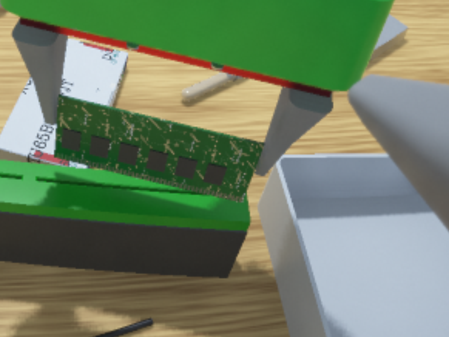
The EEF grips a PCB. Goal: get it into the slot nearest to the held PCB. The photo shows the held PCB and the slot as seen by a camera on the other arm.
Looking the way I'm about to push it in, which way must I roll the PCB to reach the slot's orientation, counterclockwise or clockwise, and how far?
Counterclockwise, 12.0°.
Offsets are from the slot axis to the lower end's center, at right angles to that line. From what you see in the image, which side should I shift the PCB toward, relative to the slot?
The left
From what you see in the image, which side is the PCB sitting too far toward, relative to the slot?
The right
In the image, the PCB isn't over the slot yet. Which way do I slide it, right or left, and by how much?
Left, 6.6 mm
